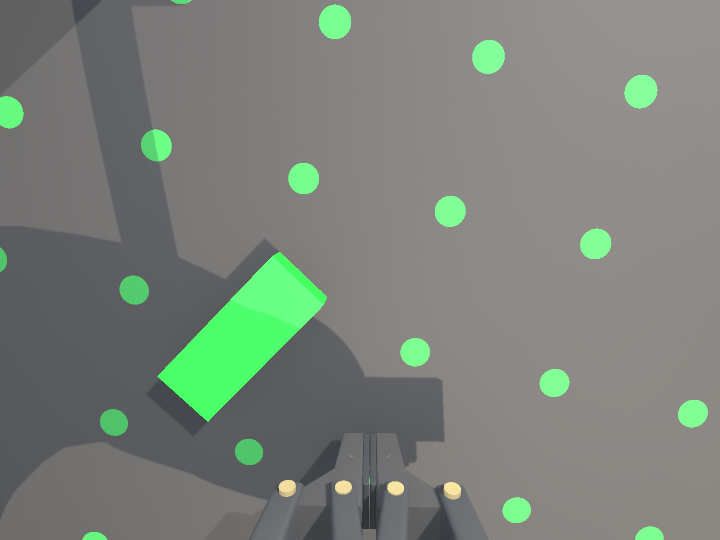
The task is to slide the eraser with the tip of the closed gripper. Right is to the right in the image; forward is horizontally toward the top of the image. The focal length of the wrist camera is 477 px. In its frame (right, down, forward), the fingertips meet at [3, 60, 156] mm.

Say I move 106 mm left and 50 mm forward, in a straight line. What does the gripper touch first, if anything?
The eraser
